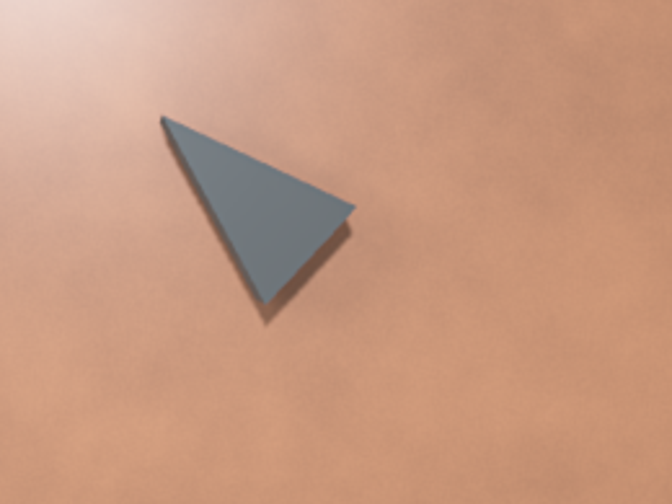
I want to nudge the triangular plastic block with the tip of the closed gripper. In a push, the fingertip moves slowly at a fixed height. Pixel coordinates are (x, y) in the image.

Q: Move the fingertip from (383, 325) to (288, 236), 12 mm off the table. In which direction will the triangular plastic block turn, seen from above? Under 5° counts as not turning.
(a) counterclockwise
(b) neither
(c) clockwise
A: b
